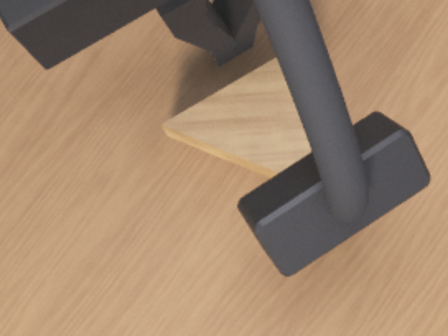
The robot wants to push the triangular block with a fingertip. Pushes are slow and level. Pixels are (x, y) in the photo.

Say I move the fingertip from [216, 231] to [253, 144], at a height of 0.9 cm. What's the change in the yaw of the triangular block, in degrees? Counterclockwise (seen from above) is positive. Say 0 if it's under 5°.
0
